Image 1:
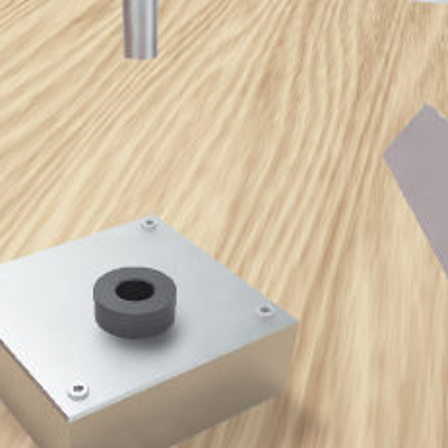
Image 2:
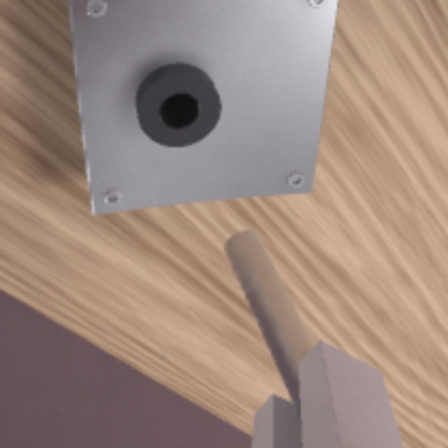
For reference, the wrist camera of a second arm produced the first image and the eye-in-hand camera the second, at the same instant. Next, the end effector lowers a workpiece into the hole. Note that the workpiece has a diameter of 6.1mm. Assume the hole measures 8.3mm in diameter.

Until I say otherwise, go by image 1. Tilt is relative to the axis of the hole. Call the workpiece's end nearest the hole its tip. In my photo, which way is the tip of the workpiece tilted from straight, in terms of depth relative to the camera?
Toward the camera

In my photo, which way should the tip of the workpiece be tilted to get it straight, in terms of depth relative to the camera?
Away from the camera

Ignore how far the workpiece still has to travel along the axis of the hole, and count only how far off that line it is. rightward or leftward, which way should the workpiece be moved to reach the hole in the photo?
leftward

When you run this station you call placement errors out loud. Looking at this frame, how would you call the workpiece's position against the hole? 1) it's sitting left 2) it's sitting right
2

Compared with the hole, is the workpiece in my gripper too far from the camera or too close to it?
It's too far from the camera.

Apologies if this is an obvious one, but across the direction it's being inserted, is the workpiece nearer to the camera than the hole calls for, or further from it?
further
